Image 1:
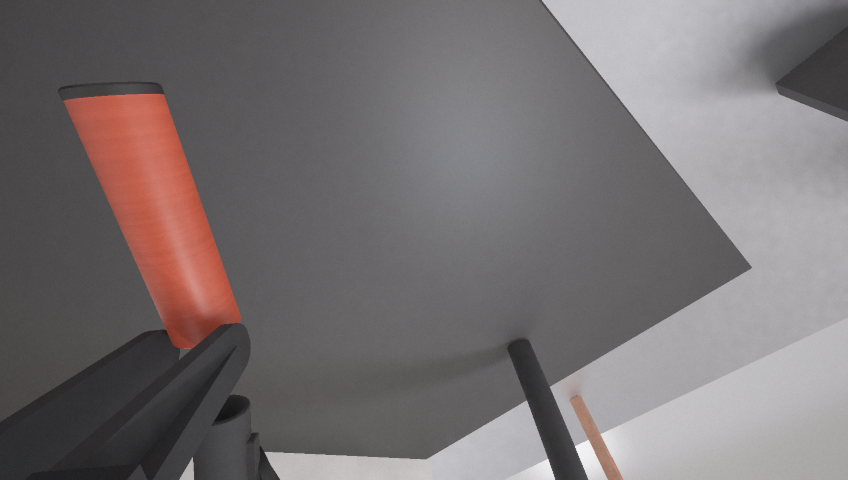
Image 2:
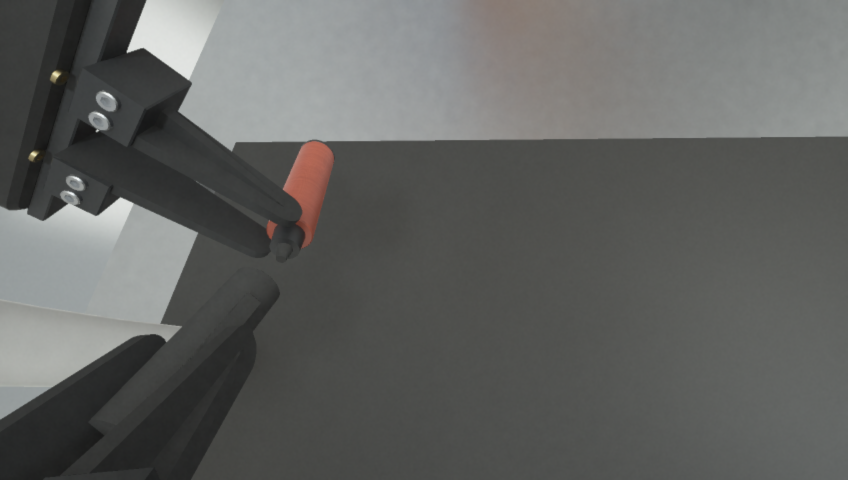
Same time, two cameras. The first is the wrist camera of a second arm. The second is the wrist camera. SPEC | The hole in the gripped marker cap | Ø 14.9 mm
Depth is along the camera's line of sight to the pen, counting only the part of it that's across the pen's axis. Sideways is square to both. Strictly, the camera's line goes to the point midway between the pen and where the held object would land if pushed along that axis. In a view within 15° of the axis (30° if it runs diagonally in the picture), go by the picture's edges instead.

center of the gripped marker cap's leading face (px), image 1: [221, 408]
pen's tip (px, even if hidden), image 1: [223, 368]
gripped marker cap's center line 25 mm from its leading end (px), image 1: [224, 473]
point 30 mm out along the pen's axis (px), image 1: [248, 430]
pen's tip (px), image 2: [280, 259]
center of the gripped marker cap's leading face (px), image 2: [257, 284]
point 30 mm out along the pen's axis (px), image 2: [259, 320]
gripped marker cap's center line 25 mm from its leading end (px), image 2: [212, 337]
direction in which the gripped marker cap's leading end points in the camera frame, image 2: [0.21, -0.58, 0.79]
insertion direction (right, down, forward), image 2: [-0.06, -0.66, 0.75]
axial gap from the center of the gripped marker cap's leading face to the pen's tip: 14.1 mm
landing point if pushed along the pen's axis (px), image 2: [268, 258]
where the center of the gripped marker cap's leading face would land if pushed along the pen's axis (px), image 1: [208, 377]
